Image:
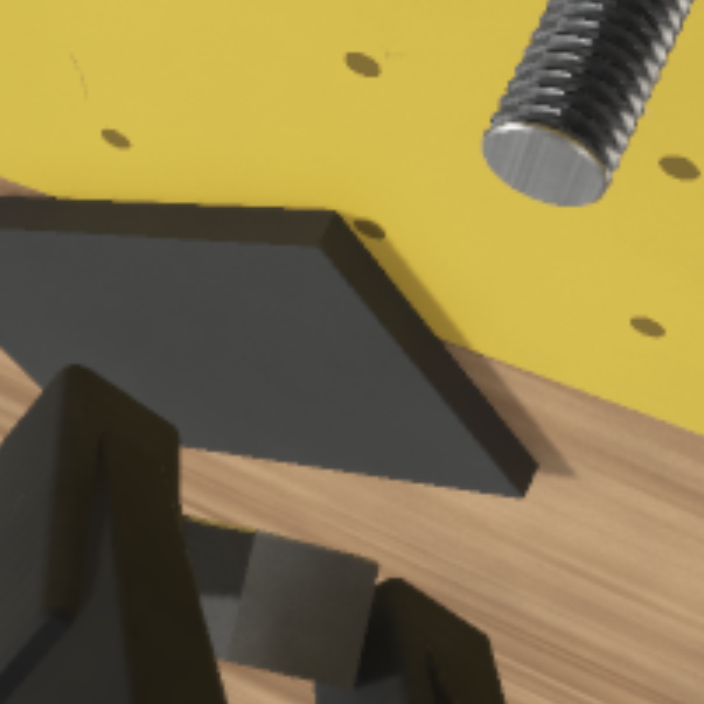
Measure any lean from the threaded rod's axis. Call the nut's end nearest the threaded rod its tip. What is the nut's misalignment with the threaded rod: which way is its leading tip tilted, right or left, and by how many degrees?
Left, 13 degrees

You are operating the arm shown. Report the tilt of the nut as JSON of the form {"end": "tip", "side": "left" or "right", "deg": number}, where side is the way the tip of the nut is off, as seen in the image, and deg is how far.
{"end": "tip", "side": "left", "deg": 13}

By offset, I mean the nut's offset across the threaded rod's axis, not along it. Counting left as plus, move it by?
-6.4 mm

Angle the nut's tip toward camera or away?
away

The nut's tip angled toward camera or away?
toward
